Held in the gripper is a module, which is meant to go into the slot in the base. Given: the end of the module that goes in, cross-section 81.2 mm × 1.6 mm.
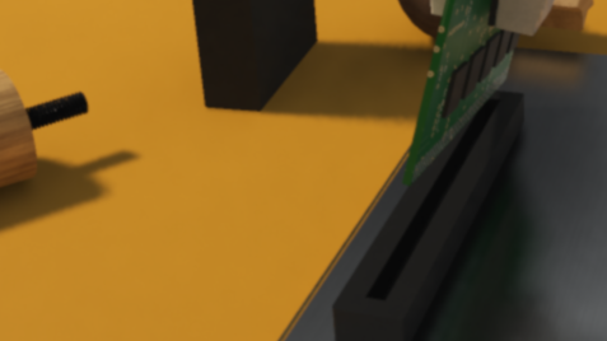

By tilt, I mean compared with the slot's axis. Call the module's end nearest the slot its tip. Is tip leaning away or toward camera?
toward

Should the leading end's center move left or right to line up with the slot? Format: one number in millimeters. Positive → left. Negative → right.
4

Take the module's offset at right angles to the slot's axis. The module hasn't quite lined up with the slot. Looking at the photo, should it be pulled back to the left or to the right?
It should be pulled back to the left.

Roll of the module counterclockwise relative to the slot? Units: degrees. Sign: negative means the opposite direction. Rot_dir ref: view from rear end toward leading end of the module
0

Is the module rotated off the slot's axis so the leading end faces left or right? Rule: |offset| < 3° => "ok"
left

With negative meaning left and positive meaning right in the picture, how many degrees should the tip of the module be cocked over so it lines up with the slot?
15°

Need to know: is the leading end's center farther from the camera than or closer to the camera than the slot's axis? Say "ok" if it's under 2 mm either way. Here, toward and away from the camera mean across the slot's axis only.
farther

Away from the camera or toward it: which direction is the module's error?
Away from the camera.
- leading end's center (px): (461, 124)
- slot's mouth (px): (442, 183)
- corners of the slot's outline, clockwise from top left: (485, 97), (500, 99), (385, 300), (365, 297)
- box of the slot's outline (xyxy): [365, 97, 500, 300]
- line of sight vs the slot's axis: 60°
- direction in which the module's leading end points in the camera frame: [-0.21, 0.93, 0.29]
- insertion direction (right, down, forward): [0.05, 0.92, 0.39]
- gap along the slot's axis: 8 mm
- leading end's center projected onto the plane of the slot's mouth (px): (462, 155)
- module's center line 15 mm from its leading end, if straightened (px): (459, 59)
